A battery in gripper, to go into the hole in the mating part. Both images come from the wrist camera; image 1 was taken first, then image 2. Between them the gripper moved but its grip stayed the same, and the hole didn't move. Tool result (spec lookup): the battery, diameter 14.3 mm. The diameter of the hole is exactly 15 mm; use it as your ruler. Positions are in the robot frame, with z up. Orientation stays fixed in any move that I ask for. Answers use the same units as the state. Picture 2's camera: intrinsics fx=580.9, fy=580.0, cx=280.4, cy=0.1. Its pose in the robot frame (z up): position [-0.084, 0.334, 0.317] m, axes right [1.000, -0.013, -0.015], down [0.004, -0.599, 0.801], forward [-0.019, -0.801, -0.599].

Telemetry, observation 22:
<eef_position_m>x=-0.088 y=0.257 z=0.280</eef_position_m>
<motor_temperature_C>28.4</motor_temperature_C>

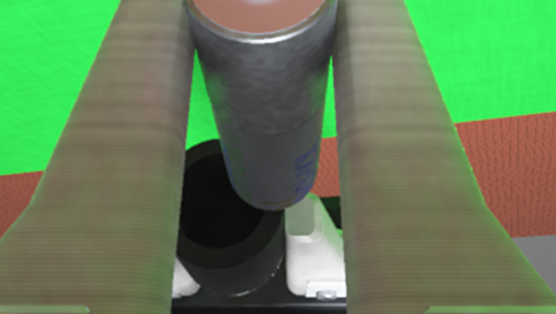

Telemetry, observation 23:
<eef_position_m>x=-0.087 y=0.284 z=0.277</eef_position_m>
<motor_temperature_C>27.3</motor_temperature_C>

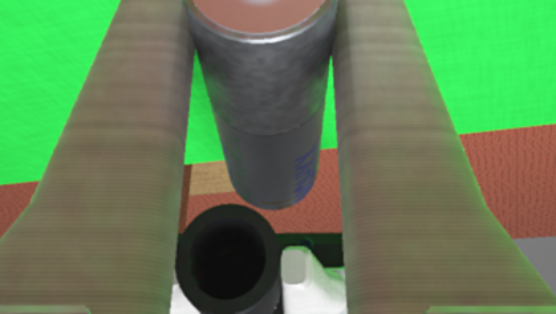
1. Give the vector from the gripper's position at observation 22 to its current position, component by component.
x=0.001 y=0.027 z=-0.003
